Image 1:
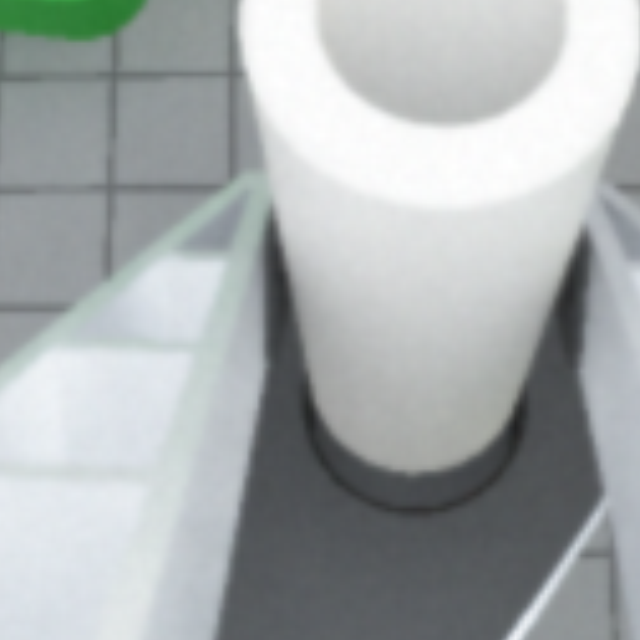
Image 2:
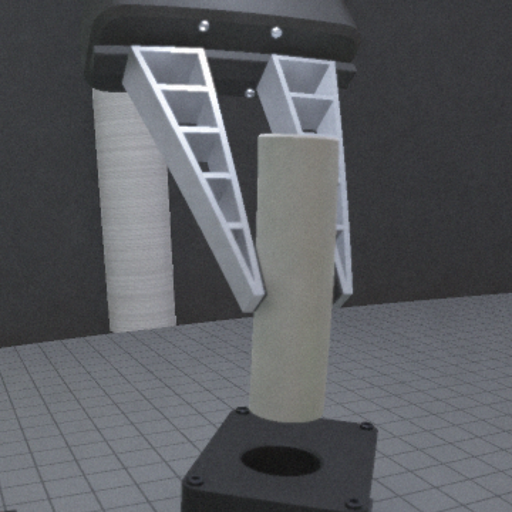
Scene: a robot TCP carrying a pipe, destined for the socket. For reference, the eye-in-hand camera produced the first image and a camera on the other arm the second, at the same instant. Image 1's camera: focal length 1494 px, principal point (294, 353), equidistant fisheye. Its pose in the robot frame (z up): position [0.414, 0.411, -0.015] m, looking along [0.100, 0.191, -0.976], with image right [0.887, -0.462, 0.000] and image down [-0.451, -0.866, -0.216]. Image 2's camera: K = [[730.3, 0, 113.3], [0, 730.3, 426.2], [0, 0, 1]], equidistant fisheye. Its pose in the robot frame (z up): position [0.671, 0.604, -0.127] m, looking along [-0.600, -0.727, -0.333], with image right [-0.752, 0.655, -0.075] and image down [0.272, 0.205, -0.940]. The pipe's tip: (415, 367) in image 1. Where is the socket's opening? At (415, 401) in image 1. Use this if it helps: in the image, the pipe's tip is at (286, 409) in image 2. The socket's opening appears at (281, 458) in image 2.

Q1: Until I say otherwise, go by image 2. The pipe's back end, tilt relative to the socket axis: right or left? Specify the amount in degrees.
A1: 0 degrees

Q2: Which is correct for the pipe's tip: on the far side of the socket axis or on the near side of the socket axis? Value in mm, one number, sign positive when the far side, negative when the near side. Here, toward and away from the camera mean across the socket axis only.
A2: 0
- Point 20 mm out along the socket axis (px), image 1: (418, 369)
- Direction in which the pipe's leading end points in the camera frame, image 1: [0.06, 0.26, 0.97]
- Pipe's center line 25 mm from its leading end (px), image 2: (290, 348)
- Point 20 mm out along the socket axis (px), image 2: (285, 411)
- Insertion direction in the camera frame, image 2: [0.01, 0.93, 0.36]
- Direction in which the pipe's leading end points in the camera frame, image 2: [0.01, 0.93, 0.36]
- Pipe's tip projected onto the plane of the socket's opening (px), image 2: (282, 458)
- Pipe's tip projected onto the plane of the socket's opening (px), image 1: (412, 401)
